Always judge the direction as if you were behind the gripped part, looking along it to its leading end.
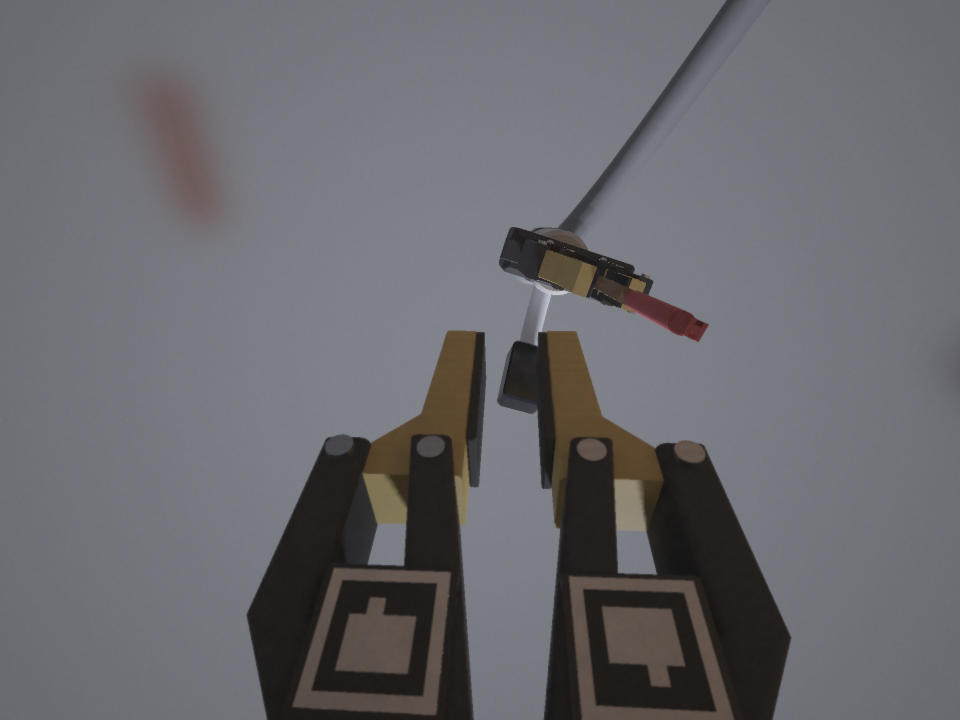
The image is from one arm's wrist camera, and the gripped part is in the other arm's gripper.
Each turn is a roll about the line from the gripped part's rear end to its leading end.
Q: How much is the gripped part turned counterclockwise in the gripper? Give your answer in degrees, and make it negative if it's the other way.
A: 7
